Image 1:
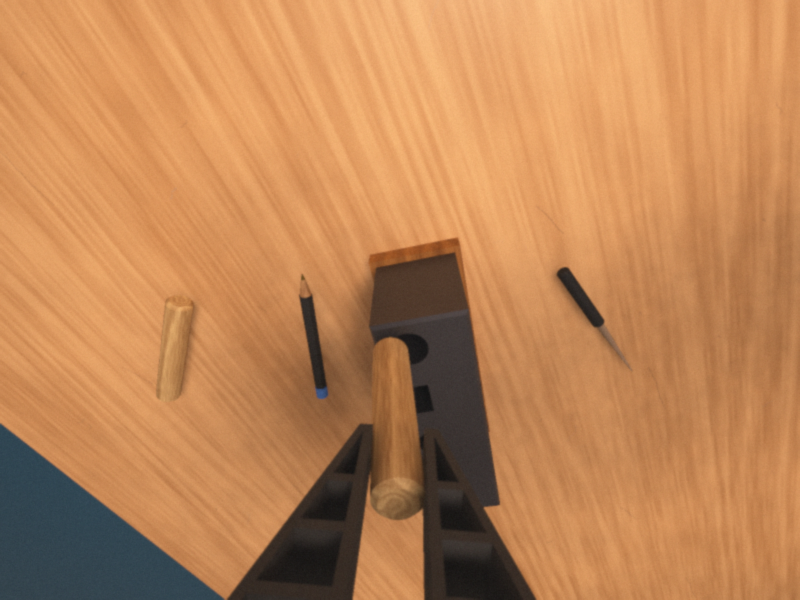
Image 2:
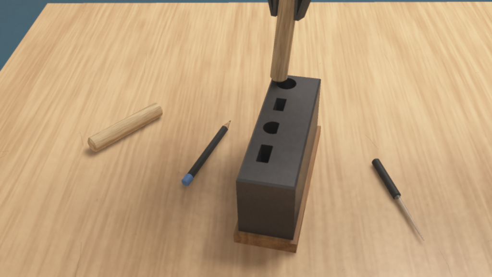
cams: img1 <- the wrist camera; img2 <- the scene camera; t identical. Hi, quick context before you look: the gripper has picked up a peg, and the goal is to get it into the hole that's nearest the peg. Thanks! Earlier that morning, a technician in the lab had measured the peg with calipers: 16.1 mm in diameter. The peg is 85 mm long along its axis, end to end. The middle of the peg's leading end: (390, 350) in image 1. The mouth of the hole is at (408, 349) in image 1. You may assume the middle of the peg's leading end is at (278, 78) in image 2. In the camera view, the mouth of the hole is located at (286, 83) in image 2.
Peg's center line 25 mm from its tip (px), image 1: (392, 382)
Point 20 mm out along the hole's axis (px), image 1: (409, 378)
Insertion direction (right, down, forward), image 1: [0.02, -0.52, 0.85]
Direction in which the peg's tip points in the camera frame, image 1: [-0.03, -0.40, 0.92]
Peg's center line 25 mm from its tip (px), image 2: (281, 54)
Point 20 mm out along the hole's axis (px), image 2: (286, 65)
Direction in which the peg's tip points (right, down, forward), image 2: [-0.08, 0.81, 0.58]
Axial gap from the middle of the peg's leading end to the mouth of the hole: 2.4 mm
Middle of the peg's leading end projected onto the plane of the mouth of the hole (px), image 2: (278, 80)
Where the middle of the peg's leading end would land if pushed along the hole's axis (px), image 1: (390, 347)
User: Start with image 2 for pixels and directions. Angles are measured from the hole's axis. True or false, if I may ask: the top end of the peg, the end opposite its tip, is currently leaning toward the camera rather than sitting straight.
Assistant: False
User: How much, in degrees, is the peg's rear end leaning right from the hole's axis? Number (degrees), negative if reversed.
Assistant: 6
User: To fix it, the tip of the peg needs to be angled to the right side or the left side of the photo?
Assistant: It needs to be angled to the right side.
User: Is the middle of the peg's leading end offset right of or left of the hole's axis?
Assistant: Left
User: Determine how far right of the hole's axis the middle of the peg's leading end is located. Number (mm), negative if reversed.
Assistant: -7.6
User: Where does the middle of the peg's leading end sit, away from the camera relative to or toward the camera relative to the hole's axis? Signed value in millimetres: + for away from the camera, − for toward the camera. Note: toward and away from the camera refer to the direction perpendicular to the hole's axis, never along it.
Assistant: 4.1
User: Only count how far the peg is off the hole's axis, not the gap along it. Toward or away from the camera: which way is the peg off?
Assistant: Away from the camera
